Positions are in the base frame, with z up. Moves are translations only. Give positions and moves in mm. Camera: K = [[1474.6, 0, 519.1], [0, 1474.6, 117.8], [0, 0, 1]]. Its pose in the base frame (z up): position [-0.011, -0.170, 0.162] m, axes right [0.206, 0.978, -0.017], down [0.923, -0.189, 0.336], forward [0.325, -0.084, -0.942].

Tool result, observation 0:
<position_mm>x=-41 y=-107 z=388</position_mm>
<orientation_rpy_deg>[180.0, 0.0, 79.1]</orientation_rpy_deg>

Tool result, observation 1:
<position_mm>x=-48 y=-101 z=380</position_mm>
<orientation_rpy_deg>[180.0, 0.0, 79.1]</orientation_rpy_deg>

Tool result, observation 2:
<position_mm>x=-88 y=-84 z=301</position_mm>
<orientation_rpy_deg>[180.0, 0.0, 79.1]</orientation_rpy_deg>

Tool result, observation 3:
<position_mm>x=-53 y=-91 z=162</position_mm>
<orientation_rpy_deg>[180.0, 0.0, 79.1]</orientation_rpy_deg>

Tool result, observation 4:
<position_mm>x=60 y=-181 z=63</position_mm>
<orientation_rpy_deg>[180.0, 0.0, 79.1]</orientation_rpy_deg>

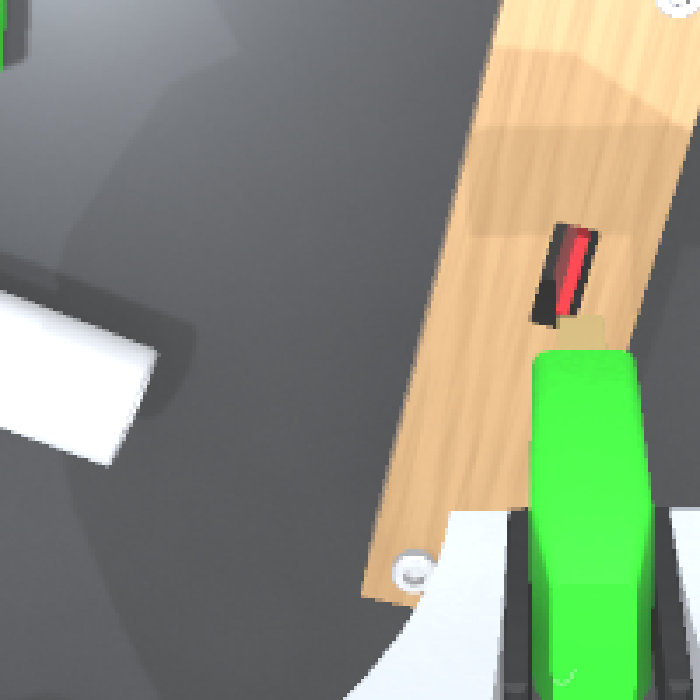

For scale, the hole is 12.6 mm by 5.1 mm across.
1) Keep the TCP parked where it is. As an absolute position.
x=60 y=-181 z=63
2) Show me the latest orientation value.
[180.0, 0.0, 79.1]
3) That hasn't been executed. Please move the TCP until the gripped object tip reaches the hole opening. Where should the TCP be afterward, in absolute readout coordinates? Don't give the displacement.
x=59 y=-182 z=44
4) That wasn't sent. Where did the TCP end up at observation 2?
x=-88 y=-84 z=301
